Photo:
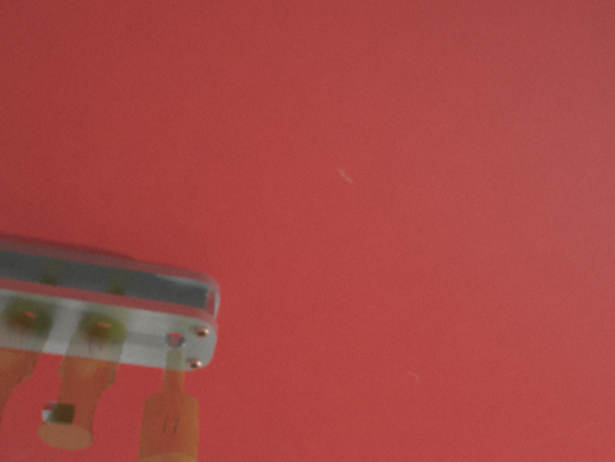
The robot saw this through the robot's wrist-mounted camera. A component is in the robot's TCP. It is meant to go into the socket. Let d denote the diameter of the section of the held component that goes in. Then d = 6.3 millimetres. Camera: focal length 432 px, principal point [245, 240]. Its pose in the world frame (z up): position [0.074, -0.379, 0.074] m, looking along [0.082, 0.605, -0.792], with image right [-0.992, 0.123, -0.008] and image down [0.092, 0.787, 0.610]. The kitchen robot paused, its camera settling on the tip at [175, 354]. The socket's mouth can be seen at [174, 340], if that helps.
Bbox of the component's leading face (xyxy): [165, 349, 185, 359]
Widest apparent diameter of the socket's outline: 22 px
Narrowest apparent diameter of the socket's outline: 14 px
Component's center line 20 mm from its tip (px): [170, 414]
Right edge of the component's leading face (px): [185, 355]
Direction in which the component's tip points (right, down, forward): [-0.05, -0.67, 0.74]
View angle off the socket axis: 51°
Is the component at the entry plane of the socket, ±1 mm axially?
No
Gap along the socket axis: 4 mm
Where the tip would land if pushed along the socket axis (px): [176, 345]
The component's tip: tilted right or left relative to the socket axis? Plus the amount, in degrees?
4° left
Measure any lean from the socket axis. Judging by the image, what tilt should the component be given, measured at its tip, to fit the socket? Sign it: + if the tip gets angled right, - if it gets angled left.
4°
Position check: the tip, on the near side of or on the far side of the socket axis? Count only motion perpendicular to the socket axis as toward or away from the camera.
Far side
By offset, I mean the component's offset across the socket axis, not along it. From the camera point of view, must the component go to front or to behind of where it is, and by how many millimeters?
To front, 2 mm
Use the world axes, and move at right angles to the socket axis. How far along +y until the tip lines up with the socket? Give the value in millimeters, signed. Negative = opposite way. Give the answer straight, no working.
-2
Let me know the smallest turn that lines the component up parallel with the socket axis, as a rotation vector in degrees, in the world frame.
[5, 3, 0]
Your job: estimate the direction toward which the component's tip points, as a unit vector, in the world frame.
[0.05, -0.09, -0.99]
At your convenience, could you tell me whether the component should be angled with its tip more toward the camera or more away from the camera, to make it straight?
Away
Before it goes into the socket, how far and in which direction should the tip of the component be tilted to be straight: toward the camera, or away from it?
4° away from the camera
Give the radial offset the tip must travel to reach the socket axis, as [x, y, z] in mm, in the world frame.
[0.4, -2.4, 0.0]
